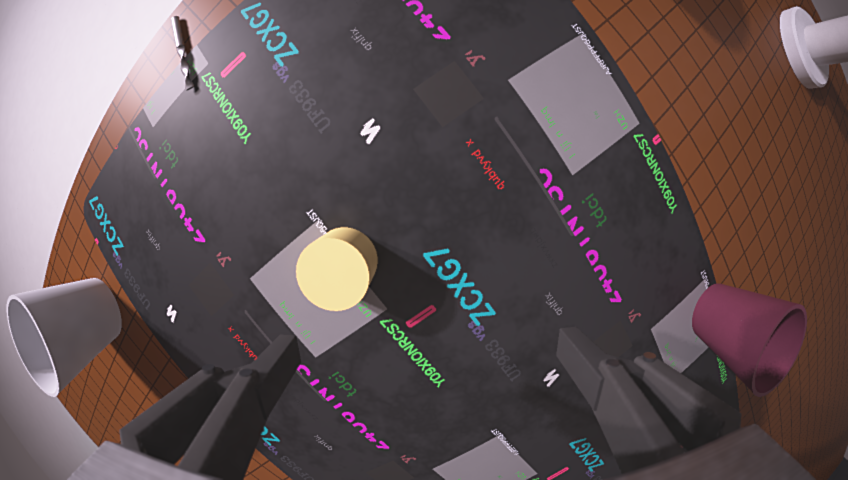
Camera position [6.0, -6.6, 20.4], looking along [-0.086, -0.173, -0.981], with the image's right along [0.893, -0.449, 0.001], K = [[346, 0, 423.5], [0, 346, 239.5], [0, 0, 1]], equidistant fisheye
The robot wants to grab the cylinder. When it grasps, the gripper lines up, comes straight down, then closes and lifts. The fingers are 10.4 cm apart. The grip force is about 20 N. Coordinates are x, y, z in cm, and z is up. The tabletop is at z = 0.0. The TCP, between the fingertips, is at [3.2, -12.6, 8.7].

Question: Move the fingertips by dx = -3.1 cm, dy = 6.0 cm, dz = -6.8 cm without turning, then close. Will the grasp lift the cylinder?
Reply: No.

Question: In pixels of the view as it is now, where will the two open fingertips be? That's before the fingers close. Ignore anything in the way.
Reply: [247, 227] and [422, 220]
